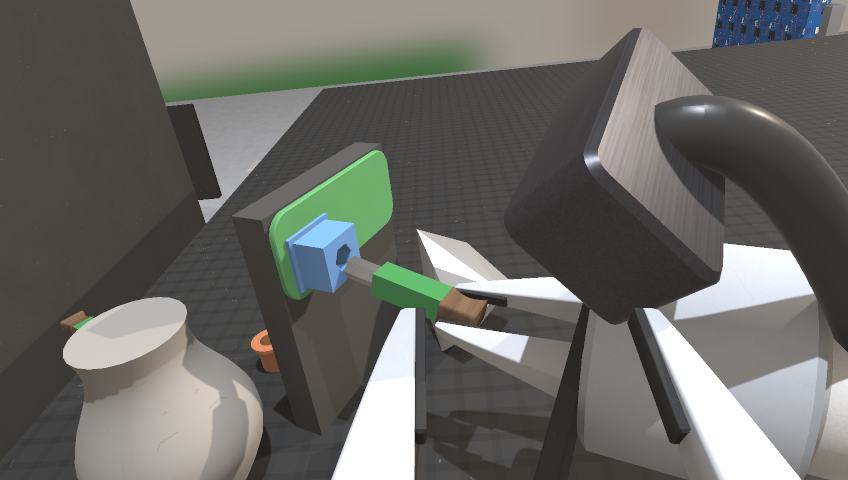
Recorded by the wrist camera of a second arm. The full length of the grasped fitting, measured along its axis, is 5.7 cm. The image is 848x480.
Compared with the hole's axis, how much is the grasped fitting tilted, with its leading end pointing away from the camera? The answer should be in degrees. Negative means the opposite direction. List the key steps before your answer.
If it were straight, the grasped fitting would be seen about 57° from end-on
It's seen about 65° from end-on
Its rear end leans 65 - 57 = 8° away from the camera, so its leading end points toward the camera
Answer: -8

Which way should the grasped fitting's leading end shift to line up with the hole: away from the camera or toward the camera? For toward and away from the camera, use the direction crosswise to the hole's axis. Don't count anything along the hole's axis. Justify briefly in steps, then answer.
Leading end at x=350, y=266, hole at x=343, y=257
Gap along the axis ≈ 1.0 mm
Pushed straight in, it lands at x=347, y=265
Its miss has a component of 5.6 px away from the camera
Scale that way ≈ 1.37 px/mm
Offset = 5.6 / 1.37 = 4.1 mm
Answer: Toward

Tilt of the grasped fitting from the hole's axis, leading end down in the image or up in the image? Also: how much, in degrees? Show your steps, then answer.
Leading end at x=350, y=266
50 mm back along its center line: x=462, y=311
If it were straight, that would be at x=463, y=286
The difference has a component of 25.6 px down in the image
At about 2.7 px/mm, that's 25.6 / 2.7 = 9.5 mm
Its rear end leans asin(9.5 / 50) = 11° that way, so its leading end points up in the image
Answer: Up, 11°

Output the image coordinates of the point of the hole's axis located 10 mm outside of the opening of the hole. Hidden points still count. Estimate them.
x=364, y=260
